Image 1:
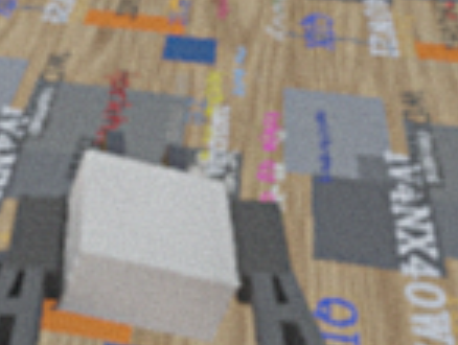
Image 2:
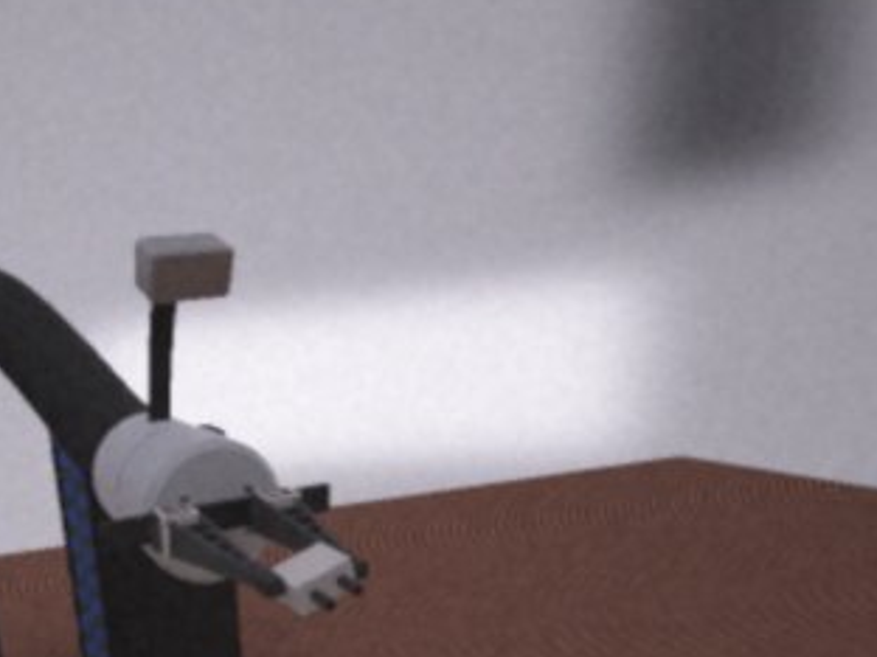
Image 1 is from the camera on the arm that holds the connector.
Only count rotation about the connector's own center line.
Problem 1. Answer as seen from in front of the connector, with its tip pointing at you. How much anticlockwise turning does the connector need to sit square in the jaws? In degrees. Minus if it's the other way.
-17
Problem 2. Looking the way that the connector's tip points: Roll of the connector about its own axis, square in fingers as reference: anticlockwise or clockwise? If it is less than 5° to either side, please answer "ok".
Clockwise
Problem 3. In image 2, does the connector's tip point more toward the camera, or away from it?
Toward
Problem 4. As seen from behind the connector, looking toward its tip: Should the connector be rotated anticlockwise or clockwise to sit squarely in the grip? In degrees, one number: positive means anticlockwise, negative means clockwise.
17
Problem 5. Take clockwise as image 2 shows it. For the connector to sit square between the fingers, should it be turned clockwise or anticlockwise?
Clockwise
